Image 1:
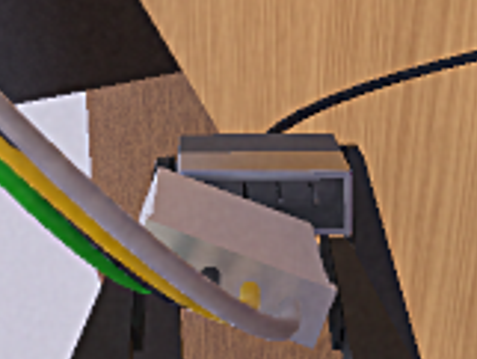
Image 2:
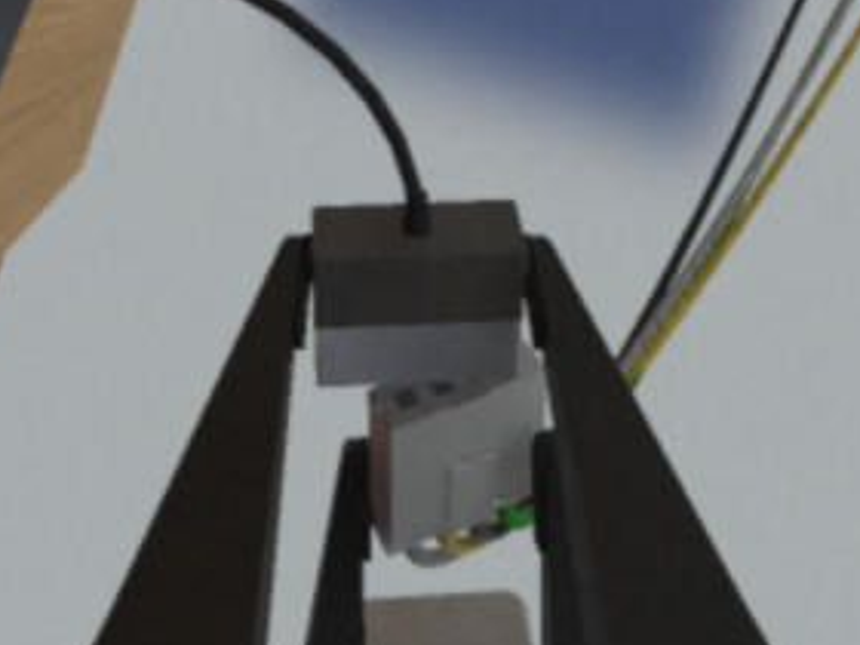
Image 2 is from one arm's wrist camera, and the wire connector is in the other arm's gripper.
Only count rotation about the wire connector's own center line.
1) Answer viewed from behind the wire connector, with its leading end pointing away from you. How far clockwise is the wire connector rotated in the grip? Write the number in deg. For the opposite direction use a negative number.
+22
